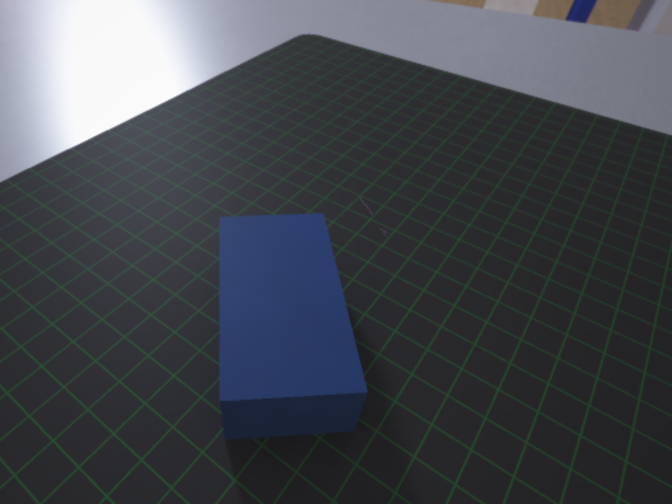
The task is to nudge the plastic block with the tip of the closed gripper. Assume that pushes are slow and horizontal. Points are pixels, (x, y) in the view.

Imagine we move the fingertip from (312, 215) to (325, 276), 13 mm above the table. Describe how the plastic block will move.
It slides, and turns clockwise by about 15° (seen from above).
